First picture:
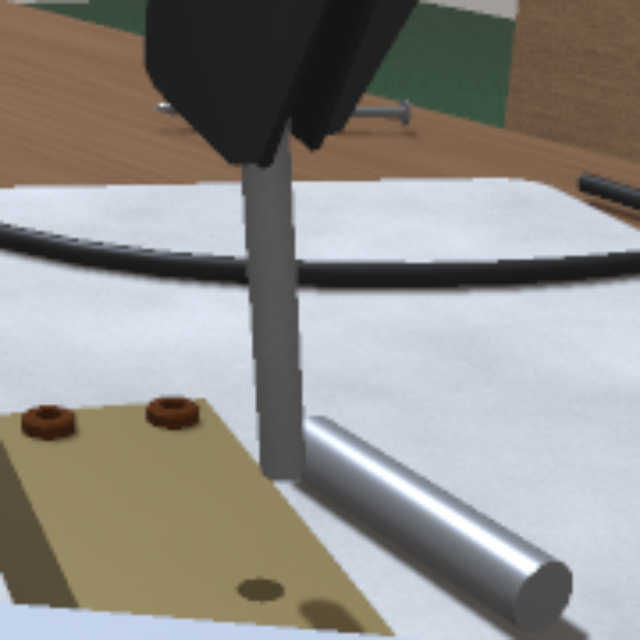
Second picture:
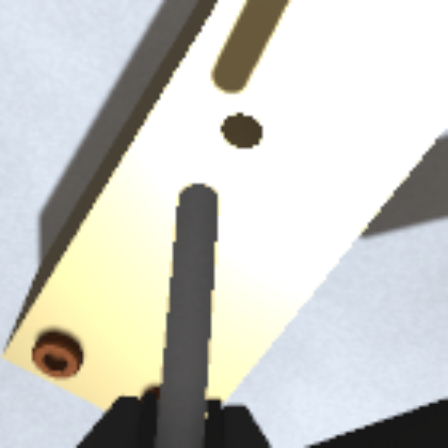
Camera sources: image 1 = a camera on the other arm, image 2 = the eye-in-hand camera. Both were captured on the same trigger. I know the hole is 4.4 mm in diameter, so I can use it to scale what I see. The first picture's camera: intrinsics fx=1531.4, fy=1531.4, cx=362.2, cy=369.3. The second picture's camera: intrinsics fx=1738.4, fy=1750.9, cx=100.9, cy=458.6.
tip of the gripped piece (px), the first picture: [283, 473]
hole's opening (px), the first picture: [260, 590]
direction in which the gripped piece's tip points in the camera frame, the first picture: [0.03, 0.89, 0.46]
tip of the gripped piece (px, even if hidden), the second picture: [198, 196]
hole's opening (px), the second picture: [241, 131]
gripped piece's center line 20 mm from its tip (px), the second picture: [187, 338]
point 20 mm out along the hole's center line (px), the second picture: [199, 260]
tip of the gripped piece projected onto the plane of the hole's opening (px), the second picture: [221, 128]
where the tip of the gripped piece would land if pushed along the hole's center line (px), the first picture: [276, 582]
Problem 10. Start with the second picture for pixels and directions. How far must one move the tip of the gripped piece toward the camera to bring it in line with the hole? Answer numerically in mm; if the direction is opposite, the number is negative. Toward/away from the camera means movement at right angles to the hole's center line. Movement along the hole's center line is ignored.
0
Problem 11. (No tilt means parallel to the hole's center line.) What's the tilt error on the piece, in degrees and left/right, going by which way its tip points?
9° left
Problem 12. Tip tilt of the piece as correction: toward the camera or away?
As correction, the tip should be tilted 3° toward the camera.
